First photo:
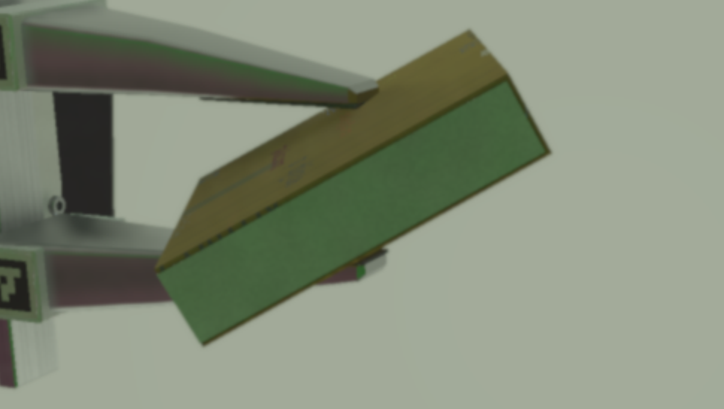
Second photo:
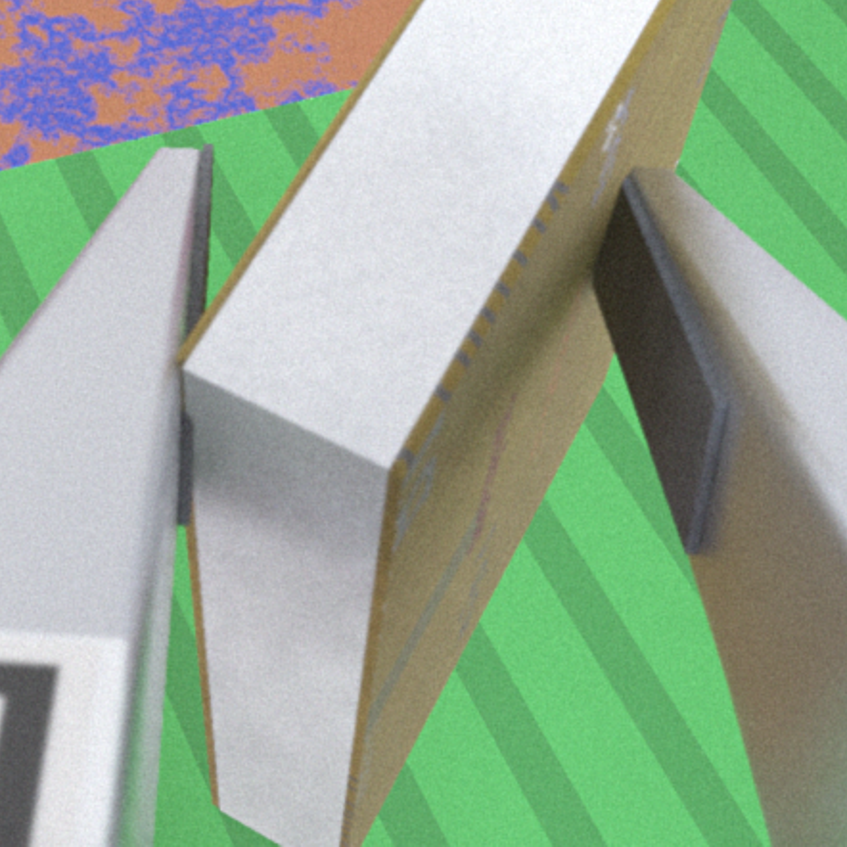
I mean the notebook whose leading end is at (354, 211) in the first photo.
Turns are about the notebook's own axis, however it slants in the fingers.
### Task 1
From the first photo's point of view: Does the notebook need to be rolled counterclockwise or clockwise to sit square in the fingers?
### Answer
clockwise
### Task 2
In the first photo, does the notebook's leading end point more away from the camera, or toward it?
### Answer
toward
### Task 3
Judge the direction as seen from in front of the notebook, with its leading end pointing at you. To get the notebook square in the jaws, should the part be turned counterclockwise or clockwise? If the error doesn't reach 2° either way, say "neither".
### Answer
clockwise
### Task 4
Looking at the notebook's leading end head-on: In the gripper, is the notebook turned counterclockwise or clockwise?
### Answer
counterclockwise
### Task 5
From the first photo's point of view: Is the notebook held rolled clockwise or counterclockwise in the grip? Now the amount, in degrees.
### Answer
counterclockwise, 27°
